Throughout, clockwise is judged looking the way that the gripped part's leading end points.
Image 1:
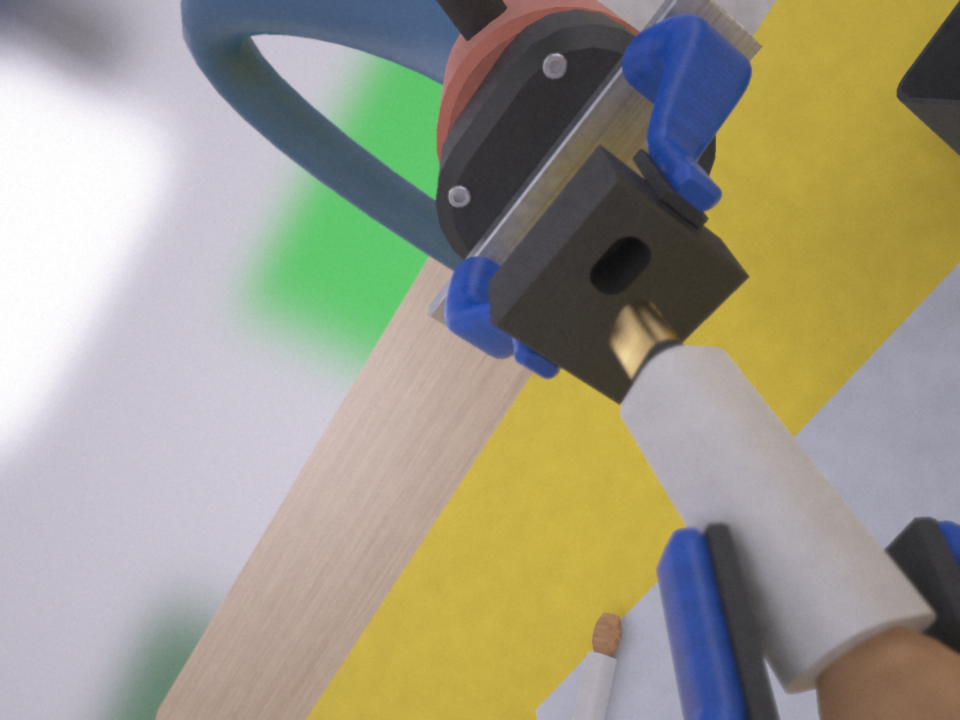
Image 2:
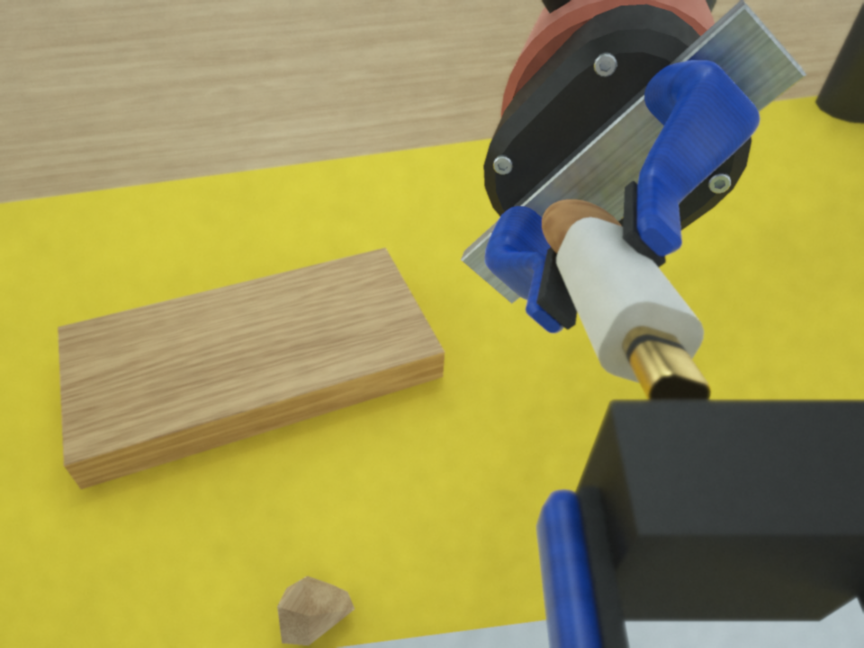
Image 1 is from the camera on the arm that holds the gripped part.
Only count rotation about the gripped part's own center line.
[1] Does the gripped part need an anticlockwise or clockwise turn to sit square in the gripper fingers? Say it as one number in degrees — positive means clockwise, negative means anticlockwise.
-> -21
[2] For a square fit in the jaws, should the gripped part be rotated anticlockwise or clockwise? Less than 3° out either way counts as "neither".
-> anticlockwise
